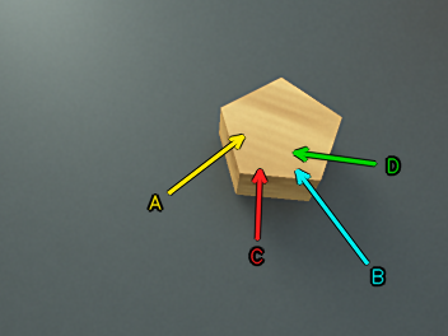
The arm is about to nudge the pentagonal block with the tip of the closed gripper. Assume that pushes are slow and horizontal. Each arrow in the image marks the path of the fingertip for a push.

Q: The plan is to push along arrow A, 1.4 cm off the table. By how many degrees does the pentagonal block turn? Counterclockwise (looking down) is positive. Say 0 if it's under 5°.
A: -15
